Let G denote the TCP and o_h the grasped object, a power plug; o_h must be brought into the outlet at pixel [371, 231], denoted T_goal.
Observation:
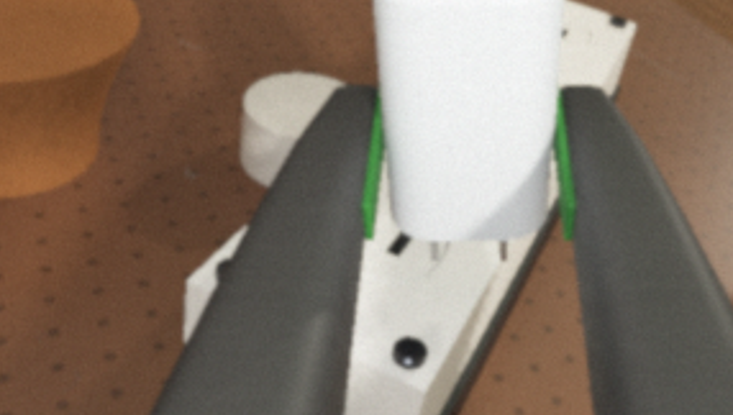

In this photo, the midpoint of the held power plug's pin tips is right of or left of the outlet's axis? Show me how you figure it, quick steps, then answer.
Lower end at [469, 250], outlet at [371, 231]
Gap along the axis ≈ 7.5 mm
Pushed straight in, it lands at [461, 279]
Its miss has a component of 97.8 px right
Scale that way ≈ 5.1 px/mm
Offset = 97.8 / 5.1 = 19.2 mm
Answer: Right

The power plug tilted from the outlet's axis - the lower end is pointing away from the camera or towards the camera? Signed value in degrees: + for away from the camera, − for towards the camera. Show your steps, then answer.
If it were straight, the power plug would be seen about 50° from end-on
It's seen about 43° from end-on
Its top leans 50 - 43 = 7° towards the camera, so its lower end points away from the camera
Answer: 7

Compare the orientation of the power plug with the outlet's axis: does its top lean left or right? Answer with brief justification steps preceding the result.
Lower end at [469, 250]
50 mm back along its center line: [469, 22]
If it were straight, that would be at [531, 12]
The difference has a component of 60.2 px left
At about 6.45 px/mm, that's 60.2 / 6.45 = 9.3 mm
Its top leans asin(9.3 / 50) = 11° that way, so its lower end points right
Answer: Left

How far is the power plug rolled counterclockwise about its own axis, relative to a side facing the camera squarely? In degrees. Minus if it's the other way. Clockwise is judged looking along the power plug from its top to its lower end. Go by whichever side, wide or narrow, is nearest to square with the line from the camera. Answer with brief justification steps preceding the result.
Across its lower end, its midline runs from [431, 250] to [506, 250]
Square to the camera, that would run from [431, 250] to [506, 250]
So it's rolled about 0°
Answer: 0

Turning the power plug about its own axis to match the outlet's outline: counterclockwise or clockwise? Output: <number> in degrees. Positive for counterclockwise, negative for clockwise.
-22

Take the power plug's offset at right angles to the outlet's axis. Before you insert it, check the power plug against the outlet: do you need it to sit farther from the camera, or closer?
Farther

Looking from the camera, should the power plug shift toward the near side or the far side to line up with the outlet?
Far side
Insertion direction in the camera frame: [-0.20, 0.84, 0.51]
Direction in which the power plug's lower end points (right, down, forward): [0.00, 0.79, 0.61]
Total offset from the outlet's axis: 20.9 mm
